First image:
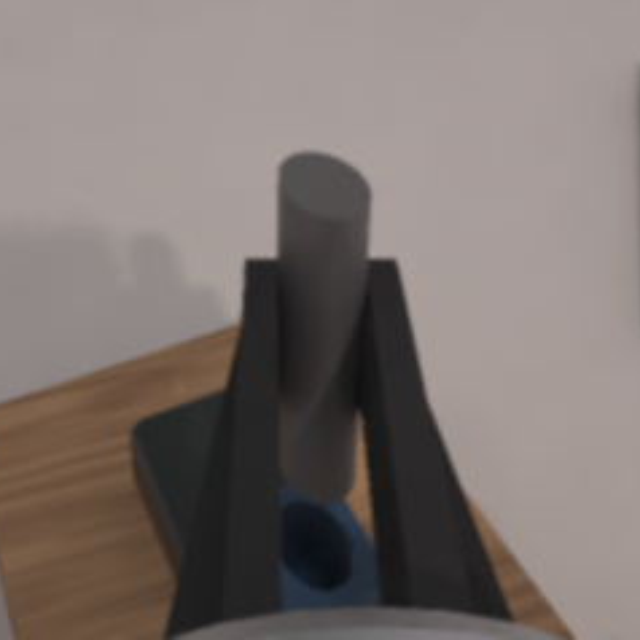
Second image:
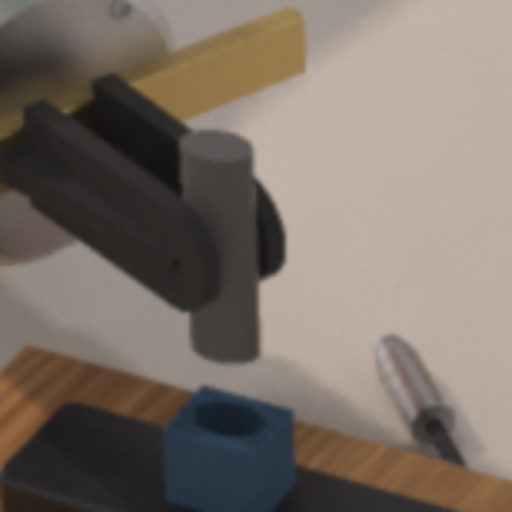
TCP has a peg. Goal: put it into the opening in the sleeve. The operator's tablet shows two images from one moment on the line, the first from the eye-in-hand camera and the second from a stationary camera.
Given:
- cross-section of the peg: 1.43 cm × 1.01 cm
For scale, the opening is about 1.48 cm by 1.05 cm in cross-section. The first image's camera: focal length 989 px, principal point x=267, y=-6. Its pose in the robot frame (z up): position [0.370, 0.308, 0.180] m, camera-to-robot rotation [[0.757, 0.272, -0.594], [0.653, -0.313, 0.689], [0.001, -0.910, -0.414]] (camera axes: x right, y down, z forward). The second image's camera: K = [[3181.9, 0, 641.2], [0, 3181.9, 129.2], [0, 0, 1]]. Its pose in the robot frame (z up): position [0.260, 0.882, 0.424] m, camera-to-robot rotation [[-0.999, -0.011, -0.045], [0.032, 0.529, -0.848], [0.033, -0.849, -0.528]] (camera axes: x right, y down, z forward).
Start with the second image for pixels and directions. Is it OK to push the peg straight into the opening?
Yes. It's lined up and straight, so push it straight in.
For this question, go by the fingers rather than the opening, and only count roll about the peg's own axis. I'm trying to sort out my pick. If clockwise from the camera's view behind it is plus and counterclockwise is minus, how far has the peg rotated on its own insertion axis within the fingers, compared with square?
-25°
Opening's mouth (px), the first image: x=313, y=543
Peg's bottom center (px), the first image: x=314, y=459
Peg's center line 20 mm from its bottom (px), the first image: x=318, y=349
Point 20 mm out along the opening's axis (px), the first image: x=316, y=443
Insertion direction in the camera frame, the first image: [0.00, 0.91, 0.41]
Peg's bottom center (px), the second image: x=225, y=347
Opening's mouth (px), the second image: x=228, y=418
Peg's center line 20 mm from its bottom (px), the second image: x=222, y=261
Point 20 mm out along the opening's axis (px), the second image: x=224, y=333
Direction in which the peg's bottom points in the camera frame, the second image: [-0.03, 0.85, 0.53]
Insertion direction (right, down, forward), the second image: [-0.03, 0.85, 0.53]
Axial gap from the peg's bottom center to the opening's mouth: 16.8 mm
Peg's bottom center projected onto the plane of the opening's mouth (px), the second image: x=229, y=417
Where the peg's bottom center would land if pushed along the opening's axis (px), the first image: x=312, y=542
